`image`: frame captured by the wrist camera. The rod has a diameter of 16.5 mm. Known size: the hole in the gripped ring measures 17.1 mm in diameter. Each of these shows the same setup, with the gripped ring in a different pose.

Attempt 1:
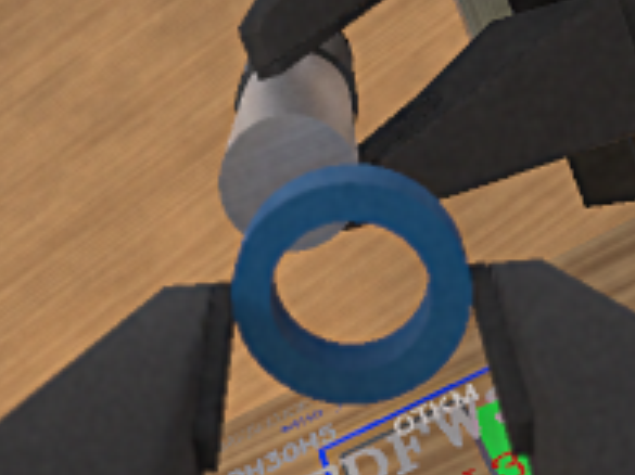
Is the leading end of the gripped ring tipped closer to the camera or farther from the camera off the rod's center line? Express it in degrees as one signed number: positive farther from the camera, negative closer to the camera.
-2
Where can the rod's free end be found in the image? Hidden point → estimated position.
(289, 184)
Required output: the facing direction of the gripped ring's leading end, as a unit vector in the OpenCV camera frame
[0.13, -0.37, 0.92]
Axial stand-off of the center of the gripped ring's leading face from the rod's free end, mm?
Can't tell exactly when looking along the axis: probably 0 to 10 mm. A look from the side would help.

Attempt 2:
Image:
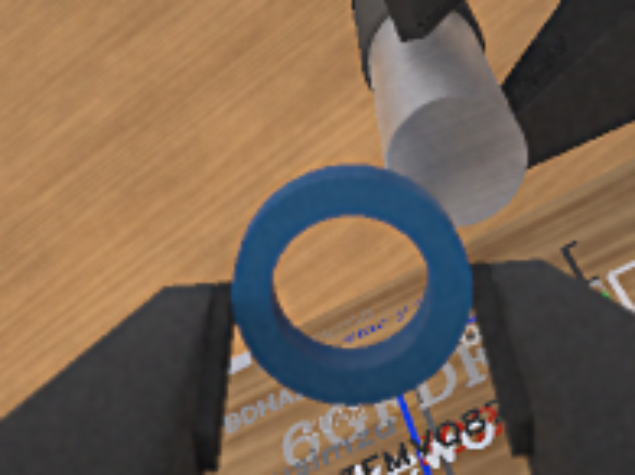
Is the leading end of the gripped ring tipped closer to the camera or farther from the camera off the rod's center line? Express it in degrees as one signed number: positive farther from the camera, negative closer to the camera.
+10
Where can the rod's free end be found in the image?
(455, 163)
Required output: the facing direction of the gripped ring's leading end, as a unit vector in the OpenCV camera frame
[0.11, -0.29, 0.95]
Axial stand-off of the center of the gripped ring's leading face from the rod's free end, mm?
13.6 mm

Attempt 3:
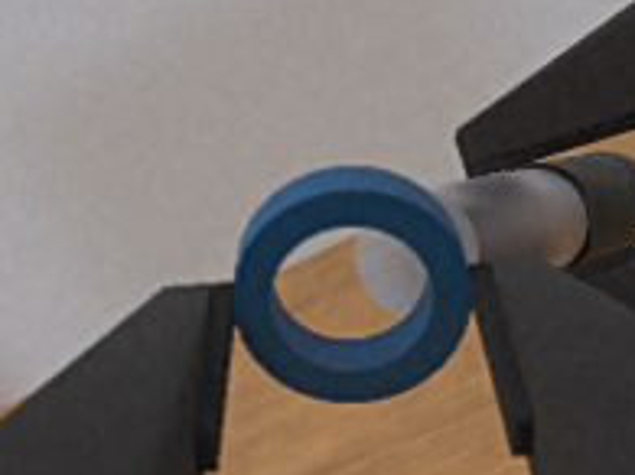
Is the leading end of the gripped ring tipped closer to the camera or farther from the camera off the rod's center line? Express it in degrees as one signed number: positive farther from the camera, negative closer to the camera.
+22
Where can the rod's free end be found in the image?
(415, 254)
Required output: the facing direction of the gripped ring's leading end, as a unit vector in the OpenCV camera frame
[0.08, -0.45, 0.89]
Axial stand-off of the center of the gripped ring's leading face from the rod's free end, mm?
18.3 mm

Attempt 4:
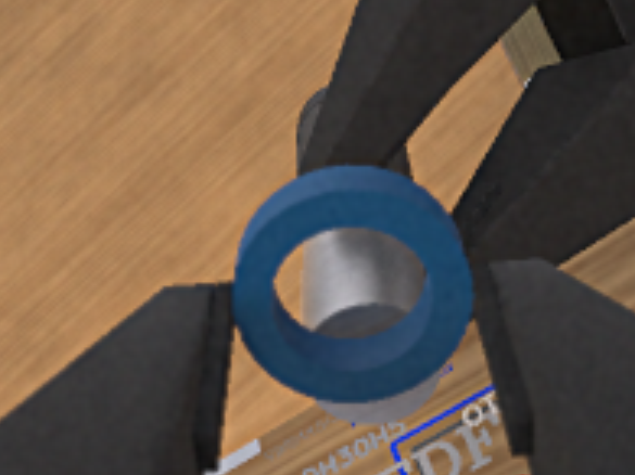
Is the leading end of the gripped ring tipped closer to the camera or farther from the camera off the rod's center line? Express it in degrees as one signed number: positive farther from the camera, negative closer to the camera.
0
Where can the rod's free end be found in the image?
(371, 365)
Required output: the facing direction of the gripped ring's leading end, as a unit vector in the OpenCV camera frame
[0.08, -0.45, 0.89]
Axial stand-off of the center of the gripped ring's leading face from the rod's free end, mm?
1.9 mm
